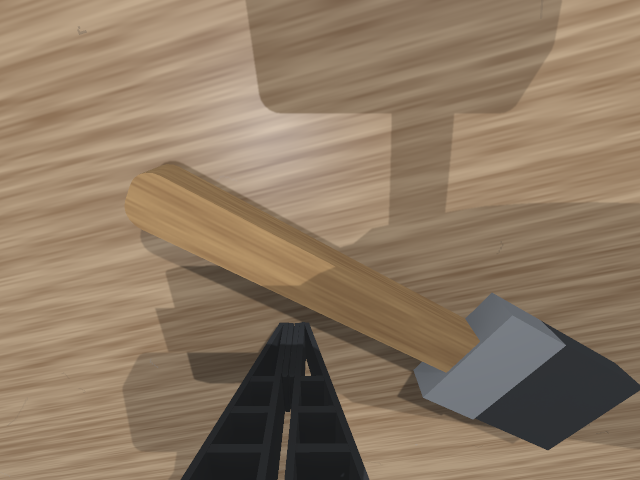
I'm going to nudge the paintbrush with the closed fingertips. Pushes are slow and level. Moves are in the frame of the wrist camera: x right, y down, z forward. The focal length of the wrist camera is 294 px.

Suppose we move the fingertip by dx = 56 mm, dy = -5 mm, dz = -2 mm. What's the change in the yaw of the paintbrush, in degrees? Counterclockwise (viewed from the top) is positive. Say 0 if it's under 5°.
-17

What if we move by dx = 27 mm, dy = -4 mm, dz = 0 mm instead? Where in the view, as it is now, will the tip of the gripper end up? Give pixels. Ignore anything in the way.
(367, 330)

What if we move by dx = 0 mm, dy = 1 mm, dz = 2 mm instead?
(295, 340)

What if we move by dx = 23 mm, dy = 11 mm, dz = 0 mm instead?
(356, 367)
